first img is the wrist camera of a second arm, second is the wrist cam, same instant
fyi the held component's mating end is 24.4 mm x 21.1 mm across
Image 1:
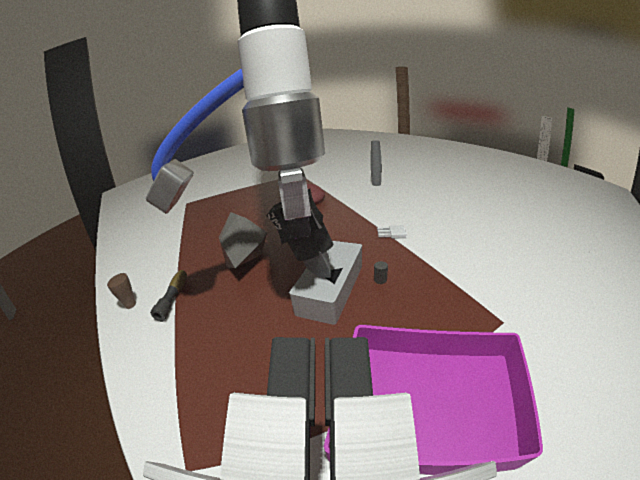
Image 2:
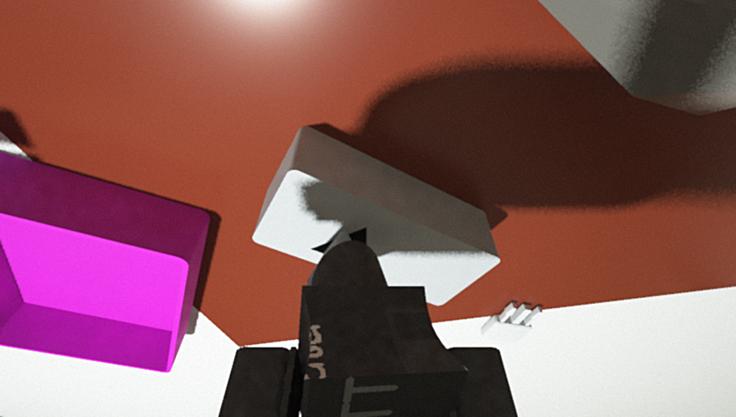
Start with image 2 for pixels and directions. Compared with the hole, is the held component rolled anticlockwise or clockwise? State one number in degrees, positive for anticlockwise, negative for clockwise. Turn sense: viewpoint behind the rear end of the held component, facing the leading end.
21
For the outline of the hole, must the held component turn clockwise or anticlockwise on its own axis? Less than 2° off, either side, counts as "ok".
Clockwise
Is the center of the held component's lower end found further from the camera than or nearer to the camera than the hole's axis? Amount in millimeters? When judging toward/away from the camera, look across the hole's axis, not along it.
Nearer, 4 mm
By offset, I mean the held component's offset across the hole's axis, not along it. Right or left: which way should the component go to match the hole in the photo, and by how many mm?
Right, 4 mm
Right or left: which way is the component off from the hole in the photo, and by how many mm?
Left, 4 mm
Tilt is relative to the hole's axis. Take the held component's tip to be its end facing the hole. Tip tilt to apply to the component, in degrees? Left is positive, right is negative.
-9°
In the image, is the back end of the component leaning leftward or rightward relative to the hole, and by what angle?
Rightward, 9°
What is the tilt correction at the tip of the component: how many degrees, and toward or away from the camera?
19° toward the camera
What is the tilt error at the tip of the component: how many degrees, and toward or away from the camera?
19° away from the camera
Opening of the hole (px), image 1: (331, 274)
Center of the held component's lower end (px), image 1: (327, 275)
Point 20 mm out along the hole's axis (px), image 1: (329, 257)
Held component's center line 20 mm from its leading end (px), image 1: (318, 257)
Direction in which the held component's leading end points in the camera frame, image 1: [0.42, 0.84, 0.33]
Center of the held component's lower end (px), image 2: (338, 246)
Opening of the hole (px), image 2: (347, 249)
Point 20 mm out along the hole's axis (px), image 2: (345, 291)
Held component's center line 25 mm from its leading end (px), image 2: (346, 285)
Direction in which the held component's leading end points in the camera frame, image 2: [-0.18, -0.42, 0.89]
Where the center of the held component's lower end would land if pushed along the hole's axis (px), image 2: (338, 242)
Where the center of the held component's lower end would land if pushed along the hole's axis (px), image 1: (327, 277)
